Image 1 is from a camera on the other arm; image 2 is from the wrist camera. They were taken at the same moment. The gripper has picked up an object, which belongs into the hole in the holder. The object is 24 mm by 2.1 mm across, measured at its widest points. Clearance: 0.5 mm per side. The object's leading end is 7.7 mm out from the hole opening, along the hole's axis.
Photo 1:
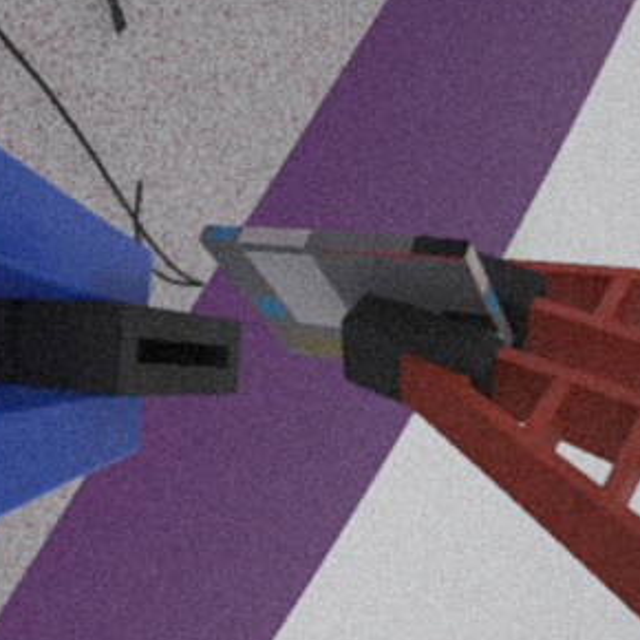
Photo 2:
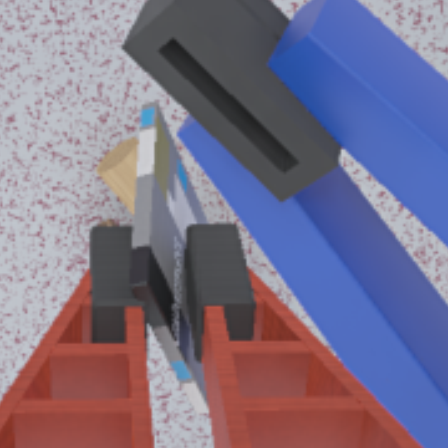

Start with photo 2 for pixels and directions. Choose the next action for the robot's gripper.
Tilt the object's back end 12 degrees left and 3 degrees to the near side, pivoting on its leading end. Roll it 28 degrees counterclockwise, as seen from its back end. Move the object 0.37 cm right and 0.70 cm to the near side. Then push it straight in.

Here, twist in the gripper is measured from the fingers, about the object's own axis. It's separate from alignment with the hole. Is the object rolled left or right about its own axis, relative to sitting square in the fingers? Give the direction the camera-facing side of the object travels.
left
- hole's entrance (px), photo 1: [187, 354]
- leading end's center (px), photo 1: [248, 292]
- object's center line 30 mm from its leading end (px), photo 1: [482, 317]
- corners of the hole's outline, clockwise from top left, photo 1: [138, 336], [229, 345], [228, 368], [136, 364]
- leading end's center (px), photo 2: [178, 169]
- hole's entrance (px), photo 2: [229, 107]
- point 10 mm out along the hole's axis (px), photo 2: [216, 147]
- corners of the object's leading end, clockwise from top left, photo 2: [141, 103], [157, 99], [211, 229], [197, 232]
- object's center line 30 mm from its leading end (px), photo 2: [173, 340]
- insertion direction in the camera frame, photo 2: [0.30, -0.62, 0.73]
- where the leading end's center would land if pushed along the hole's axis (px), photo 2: [189, 138]
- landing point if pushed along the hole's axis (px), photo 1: [191, 290]
